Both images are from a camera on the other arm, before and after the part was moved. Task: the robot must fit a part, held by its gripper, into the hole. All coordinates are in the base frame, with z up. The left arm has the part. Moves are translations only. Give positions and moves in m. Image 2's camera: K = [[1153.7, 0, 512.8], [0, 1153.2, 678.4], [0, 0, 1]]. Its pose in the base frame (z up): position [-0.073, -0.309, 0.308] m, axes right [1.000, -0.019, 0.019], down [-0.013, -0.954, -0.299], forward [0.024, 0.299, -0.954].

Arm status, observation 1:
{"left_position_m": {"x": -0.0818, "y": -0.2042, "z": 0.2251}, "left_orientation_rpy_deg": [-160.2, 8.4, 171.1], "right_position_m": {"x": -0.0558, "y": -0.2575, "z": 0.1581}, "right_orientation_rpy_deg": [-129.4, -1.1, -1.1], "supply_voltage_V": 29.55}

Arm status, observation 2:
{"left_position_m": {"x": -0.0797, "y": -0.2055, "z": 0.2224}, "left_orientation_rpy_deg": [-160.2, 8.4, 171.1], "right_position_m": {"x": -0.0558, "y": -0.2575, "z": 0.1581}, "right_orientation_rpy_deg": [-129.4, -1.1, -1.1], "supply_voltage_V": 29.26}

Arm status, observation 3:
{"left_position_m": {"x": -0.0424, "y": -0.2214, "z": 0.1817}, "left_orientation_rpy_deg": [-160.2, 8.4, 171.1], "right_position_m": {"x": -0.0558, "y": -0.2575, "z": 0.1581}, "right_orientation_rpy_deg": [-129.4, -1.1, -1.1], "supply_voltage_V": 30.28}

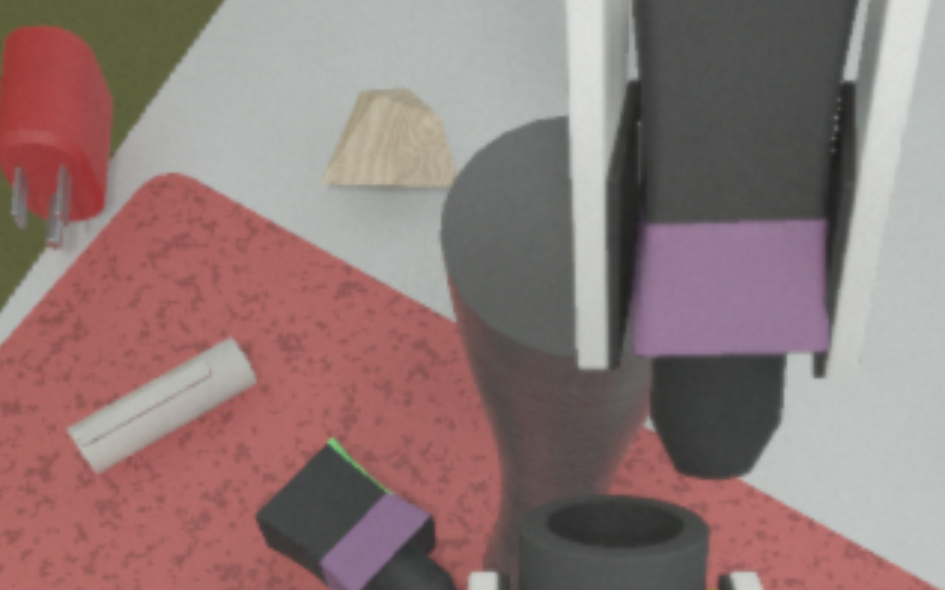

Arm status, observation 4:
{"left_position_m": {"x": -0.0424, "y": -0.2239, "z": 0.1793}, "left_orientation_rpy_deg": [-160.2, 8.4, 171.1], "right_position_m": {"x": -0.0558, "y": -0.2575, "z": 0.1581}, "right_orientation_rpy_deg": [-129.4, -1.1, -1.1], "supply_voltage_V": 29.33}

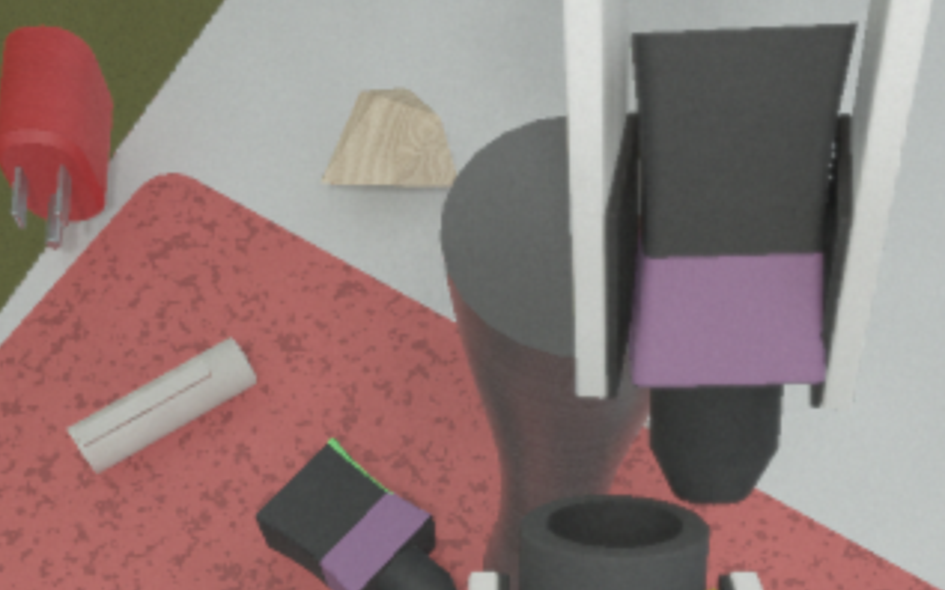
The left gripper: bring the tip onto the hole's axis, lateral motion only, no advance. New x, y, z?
{"x": -0.0564, "y": -0.2292, "z": 0.1847}
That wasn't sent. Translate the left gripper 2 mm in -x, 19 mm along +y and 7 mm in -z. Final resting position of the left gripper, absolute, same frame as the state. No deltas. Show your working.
Now at {"x": -0.0424, "y": -0.2239, "z": 0.1793}
Move by {"x": -0.0020, "y": 0.0190, "z": -0.0070}
x: -0.0424 - 0.0020 = -0.0444
y: -0.2239 + 0.0190 = -0.2049
z: 0.1793 - 0.0070 = 0.1723
Final answer: {"x": -0.0444, "y": -0.2049, "z": 0.1723}
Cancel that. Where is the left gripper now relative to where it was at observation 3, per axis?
{"x": 0.0000, "y": -0.0025, "z": -0.0024}
